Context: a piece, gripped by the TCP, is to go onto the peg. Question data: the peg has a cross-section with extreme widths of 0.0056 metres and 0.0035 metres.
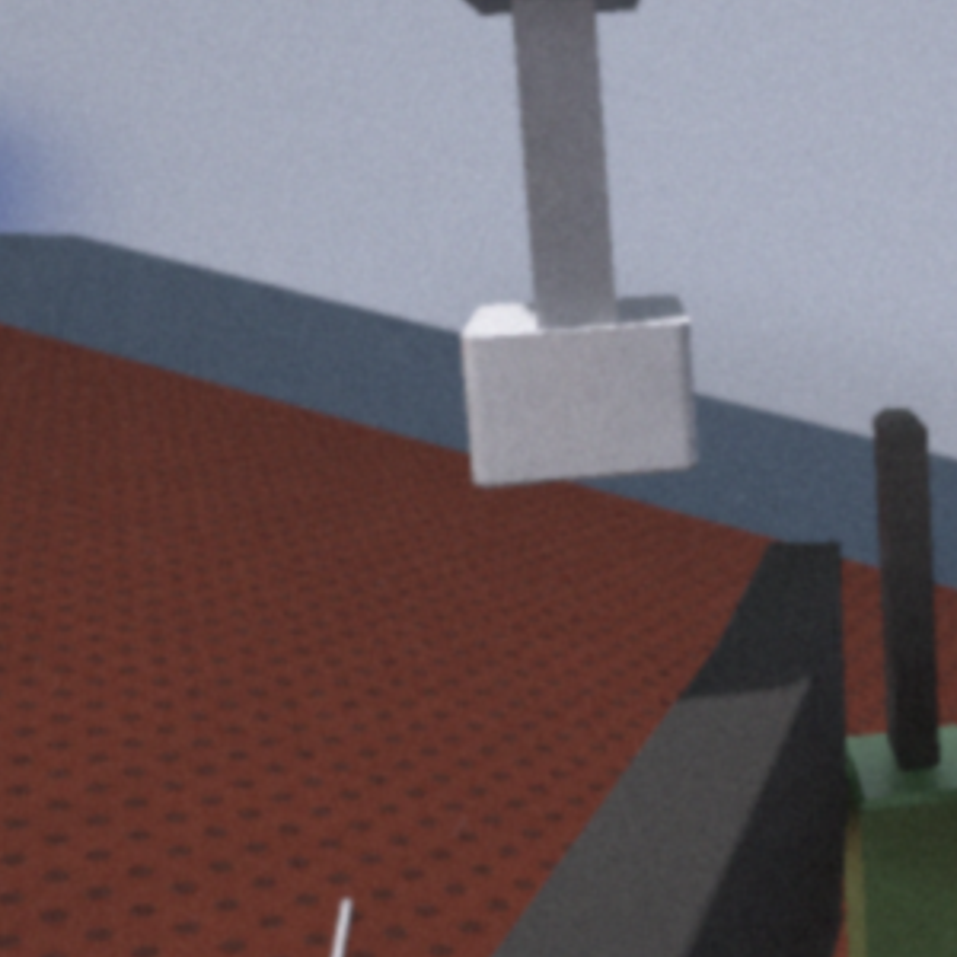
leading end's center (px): (588, 452)
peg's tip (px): (899, 413)
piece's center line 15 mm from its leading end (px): (571, 214)
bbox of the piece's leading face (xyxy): [473, 421, 699, 490]
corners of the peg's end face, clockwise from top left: (882, 409), (907, 407), (916, 417), (891, 419)
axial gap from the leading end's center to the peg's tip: 3.0 mm
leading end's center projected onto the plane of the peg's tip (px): (591, 498)
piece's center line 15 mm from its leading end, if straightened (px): (571, 214)

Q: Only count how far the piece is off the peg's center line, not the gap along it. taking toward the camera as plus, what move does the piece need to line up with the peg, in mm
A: -21.0 mm

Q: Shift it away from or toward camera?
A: Away

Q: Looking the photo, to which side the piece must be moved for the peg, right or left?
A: Right

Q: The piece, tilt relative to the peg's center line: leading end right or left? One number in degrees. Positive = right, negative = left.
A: 0
